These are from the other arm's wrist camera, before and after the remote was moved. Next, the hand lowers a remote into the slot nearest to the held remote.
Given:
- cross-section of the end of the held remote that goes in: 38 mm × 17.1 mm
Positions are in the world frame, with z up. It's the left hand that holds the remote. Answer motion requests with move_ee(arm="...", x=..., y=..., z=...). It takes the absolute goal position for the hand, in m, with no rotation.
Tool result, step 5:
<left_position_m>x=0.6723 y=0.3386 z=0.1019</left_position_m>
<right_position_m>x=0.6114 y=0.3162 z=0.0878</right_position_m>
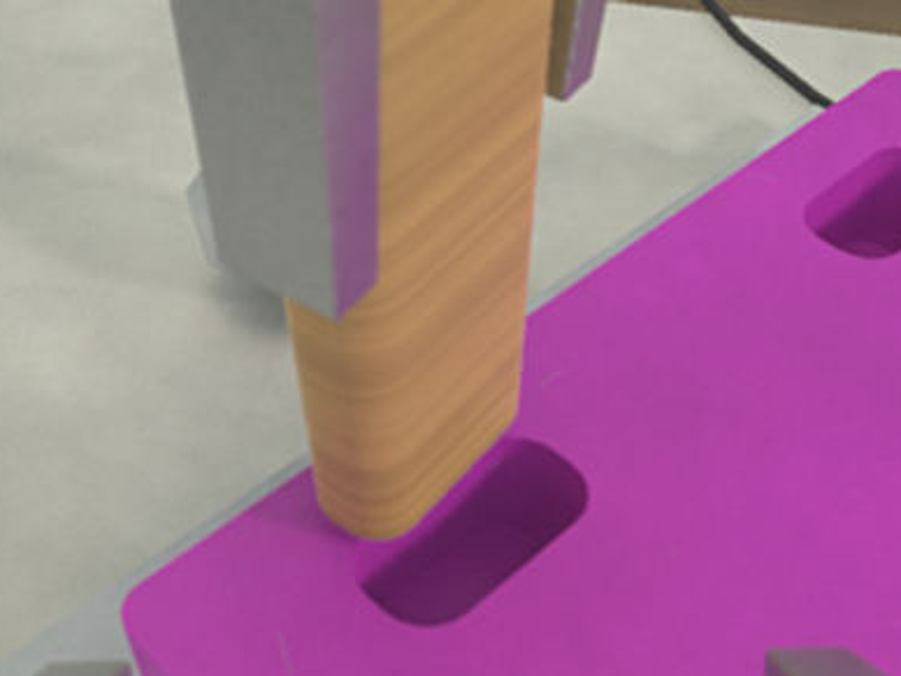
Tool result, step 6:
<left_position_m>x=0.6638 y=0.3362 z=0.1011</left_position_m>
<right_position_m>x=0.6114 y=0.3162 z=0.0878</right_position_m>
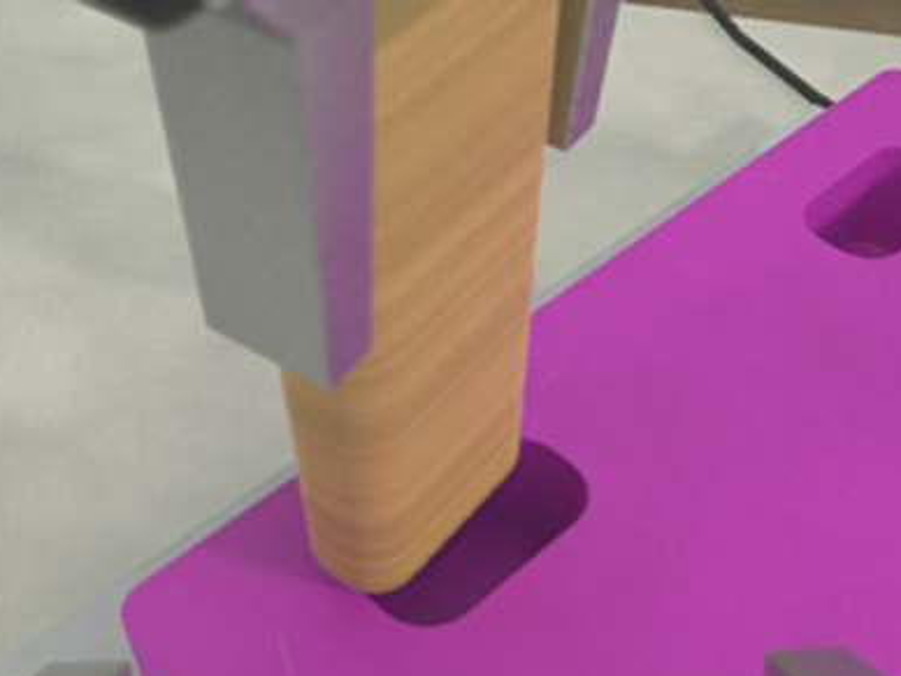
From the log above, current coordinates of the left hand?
x=0.6638 y=0.3362 z=0.1011
